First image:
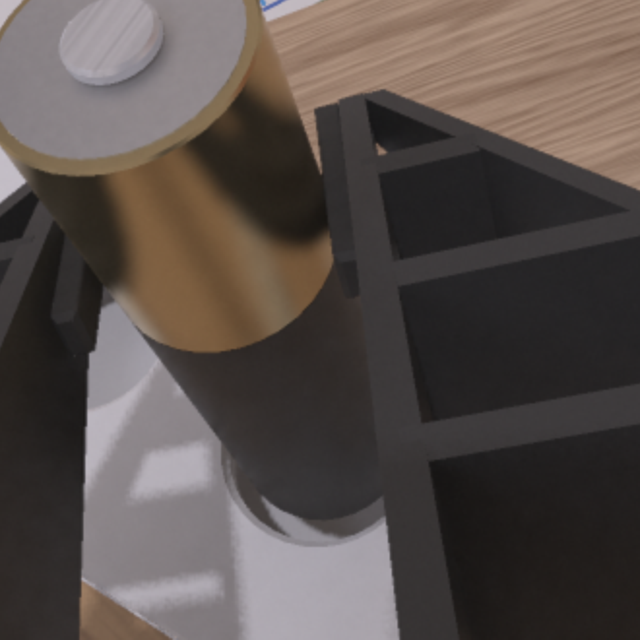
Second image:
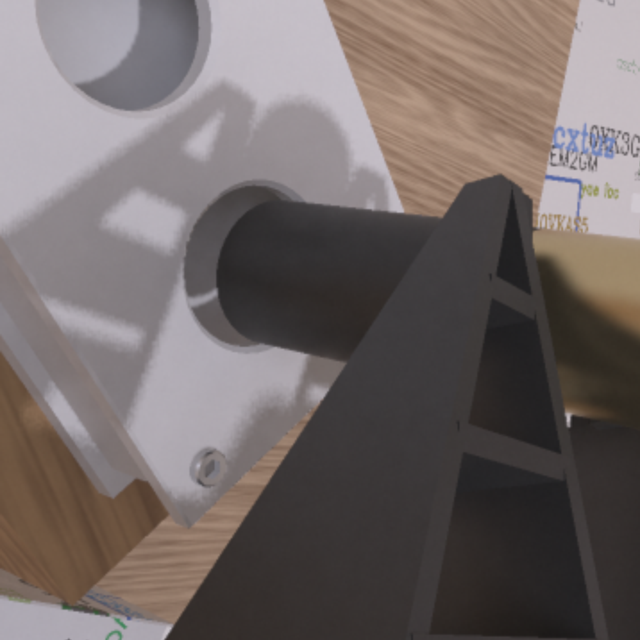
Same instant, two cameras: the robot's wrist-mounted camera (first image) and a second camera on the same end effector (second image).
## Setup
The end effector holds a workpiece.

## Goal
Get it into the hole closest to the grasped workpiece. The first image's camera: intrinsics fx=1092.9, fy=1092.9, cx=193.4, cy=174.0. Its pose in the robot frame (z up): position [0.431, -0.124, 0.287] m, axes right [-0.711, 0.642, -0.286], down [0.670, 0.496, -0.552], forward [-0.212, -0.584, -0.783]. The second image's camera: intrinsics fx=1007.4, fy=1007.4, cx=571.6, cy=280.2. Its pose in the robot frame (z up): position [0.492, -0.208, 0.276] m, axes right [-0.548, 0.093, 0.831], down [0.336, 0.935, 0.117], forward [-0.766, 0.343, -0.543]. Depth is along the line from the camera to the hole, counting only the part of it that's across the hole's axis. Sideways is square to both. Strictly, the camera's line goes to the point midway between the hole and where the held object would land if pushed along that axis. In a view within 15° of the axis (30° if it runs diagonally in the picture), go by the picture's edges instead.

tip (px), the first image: (323, 435)
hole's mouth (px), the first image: (318, 443)
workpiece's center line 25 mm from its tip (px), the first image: (269, 334)
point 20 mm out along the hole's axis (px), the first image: (277, 368)
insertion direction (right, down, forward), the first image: [0.29, 0.55, 0.78]
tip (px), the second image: (275, 271)
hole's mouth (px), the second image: (258, 267)
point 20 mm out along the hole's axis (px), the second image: (373, 285)
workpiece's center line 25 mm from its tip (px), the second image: (424, 296)
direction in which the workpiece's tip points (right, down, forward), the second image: [-0.83, -0.12, 0.54]
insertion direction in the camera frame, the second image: [-0.83, -0.12, 0.54]
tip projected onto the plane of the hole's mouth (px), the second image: (264, 270)
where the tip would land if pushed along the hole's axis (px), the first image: (327, 443)
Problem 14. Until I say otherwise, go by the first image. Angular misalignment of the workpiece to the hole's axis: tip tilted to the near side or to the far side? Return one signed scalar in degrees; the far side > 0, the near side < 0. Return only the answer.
0.0
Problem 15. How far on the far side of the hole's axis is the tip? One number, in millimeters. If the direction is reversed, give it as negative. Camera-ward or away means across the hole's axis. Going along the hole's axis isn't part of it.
-0.4
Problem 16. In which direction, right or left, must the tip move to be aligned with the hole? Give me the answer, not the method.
left
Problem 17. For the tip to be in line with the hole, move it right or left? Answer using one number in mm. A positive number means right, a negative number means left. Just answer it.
-0.9
